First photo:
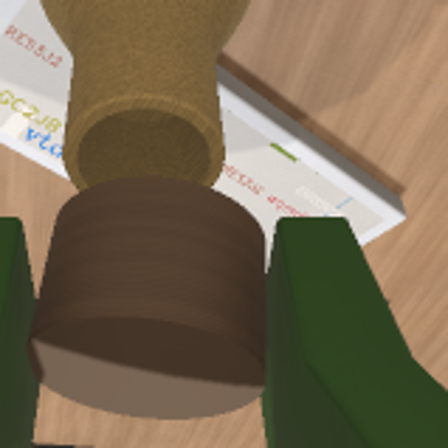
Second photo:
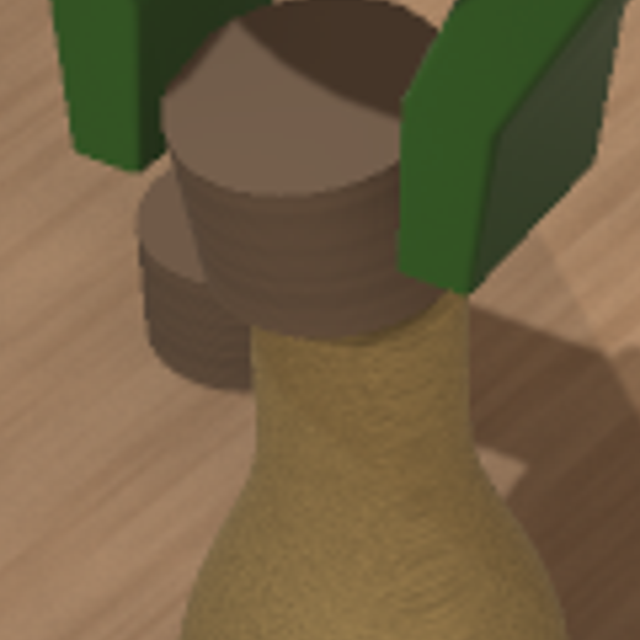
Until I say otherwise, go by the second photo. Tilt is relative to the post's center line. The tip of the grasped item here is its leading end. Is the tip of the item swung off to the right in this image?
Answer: Yes.
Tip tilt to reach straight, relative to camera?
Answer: 2° toward the camera.
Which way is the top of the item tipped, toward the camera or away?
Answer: toward
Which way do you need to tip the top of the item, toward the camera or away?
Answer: away
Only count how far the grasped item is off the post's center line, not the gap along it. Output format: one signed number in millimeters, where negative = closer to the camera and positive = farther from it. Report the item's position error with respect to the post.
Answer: -5.2
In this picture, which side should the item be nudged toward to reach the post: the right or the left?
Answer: It should be nudged toward the right.
